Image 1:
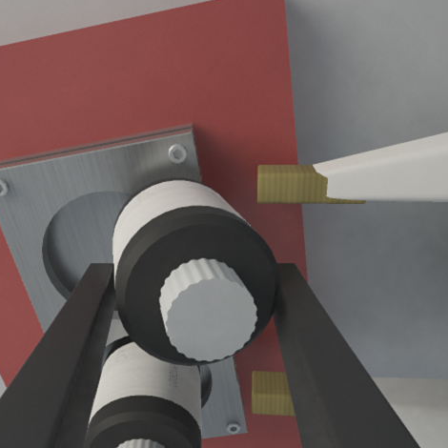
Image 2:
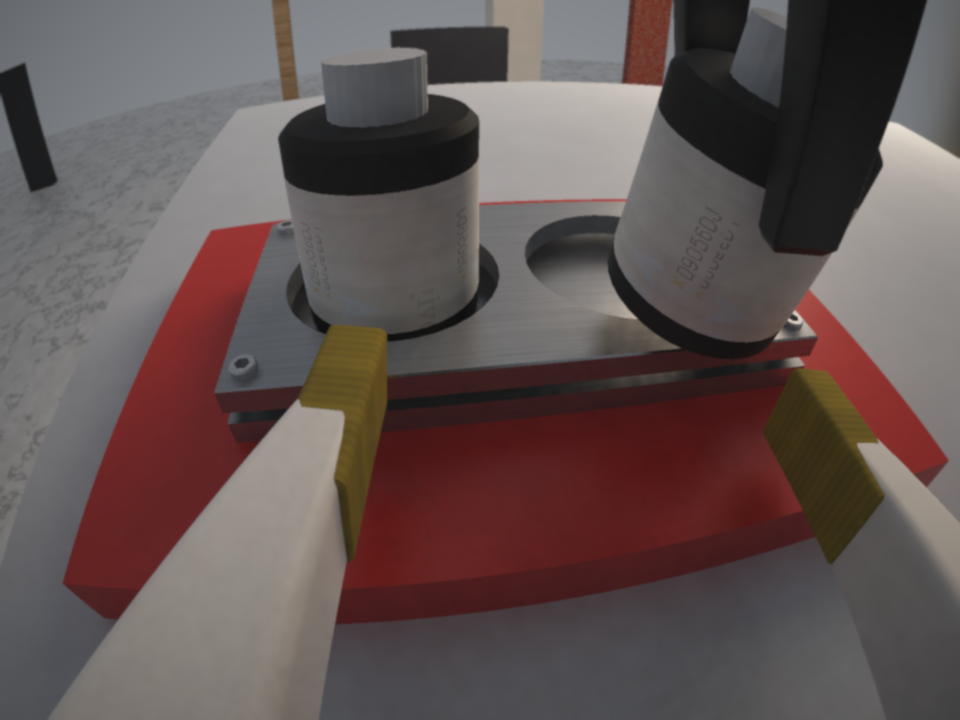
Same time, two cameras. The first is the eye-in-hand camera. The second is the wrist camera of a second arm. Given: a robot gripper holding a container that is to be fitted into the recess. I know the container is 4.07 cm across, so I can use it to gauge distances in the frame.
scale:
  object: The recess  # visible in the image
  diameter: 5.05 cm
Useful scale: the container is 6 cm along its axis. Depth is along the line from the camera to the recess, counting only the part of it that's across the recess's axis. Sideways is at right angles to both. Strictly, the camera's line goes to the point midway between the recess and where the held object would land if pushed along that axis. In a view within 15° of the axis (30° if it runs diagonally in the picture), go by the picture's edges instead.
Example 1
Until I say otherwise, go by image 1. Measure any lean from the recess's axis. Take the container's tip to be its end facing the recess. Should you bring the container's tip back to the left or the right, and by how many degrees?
The right, 8.2°

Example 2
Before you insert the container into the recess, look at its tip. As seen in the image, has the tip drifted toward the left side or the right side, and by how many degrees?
The left side, 8.2 degrees

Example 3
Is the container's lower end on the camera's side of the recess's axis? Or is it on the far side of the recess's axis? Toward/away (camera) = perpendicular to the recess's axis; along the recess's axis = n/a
Camera's side

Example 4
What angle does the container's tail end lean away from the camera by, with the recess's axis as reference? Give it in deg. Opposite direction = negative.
-8.0
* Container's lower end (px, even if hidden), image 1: [174, 237]
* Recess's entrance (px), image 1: [114, 259]
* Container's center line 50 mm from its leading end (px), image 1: [203, 301]
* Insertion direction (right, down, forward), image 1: [0.00, -0.48, 0.88]
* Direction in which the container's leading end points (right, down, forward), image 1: [-0.17, -0.38, 0.91]
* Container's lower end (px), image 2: [693, 291]
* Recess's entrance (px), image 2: [624, 259]
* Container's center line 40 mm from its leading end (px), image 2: [768, 132]
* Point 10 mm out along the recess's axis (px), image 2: [630, 224]
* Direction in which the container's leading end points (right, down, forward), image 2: [-0.10, 0.62, 0.78]
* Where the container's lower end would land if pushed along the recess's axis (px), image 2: [687, 313]
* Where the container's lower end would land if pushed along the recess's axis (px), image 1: [175, 231]

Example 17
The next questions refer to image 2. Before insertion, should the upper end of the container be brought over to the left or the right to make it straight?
left

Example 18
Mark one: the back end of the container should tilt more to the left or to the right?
left

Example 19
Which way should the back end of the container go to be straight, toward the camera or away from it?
Away from the camera, by 7.4°.

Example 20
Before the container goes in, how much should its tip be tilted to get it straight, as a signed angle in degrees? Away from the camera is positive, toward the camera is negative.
-7.4°
